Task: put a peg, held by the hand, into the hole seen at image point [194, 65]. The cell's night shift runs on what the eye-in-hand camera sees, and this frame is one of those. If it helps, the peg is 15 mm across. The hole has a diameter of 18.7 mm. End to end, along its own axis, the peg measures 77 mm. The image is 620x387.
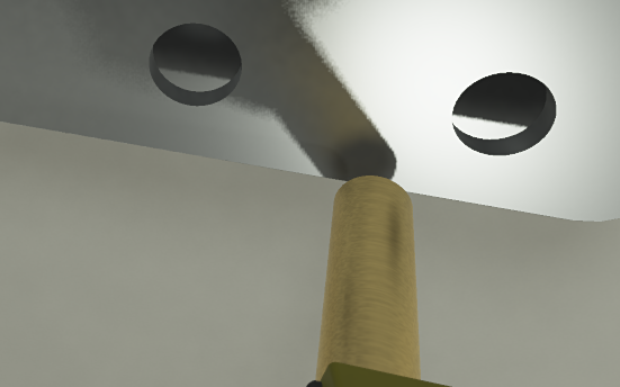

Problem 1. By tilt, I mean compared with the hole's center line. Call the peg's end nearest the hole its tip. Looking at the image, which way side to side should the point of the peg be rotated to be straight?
Left
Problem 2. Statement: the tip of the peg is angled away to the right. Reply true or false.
true
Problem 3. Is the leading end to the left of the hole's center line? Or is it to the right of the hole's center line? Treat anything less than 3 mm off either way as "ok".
Right
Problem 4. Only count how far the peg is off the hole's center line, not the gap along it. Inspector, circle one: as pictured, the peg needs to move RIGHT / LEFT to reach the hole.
Left
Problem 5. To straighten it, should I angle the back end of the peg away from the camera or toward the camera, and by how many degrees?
Away from the camera, 2 degrees
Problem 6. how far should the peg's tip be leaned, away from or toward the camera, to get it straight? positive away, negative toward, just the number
-2°
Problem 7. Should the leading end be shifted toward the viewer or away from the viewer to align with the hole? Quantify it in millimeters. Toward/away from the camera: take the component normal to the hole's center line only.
28.1 mm toward
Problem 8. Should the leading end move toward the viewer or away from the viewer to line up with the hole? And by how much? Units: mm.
28.1 mm toward
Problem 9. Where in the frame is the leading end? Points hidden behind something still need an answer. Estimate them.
[372, 205]
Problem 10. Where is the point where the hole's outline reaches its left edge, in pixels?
[149, 66]
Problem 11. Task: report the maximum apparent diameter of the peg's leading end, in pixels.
71
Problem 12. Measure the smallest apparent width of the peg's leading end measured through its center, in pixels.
55
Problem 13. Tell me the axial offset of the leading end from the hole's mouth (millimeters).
7.2
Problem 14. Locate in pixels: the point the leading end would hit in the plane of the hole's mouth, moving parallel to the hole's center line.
[368, 183]
